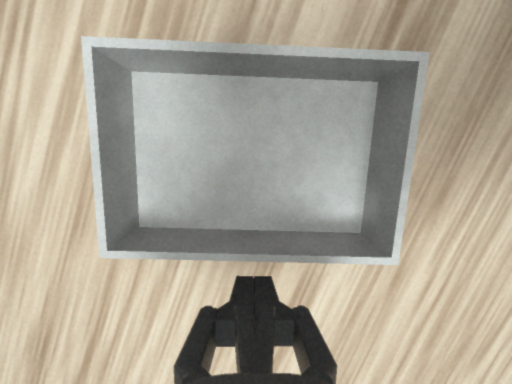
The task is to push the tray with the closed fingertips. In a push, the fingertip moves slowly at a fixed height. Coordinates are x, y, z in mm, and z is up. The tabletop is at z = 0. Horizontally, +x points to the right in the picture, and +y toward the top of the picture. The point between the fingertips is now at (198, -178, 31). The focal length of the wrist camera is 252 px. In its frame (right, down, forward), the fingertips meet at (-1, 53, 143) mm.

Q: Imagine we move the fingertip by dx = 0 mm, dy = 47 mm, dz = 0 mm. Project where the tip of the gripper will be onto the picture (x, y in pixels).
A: (253, 204)

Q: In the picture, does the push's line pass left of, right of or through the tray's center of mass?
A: Through it

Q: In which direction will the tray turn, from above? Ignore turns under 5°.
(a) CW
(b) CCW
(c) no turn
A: c
